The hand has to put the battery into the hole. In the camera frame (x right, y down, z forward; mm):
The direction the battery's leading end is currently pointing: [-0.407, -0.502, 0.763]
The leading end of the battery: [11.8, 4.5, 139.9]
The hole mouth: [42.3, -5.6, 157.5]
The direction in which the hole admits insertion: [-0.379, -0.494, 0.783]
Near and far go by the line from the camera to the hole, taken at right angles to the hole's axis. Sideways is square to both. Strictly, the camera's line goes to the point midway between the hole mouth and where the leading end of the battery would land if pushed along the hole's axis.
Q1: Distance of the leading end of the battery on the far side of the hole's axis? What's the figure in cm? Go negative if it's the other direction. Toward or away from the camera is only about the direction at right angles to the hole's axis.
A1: -2.49

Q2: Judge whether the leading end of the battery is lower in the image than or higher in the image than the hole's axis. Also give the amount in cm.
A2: Lower, 2.58 cm

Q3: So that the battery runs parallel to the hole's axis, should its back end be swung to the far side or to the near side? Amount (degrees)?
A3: Near side, 2°
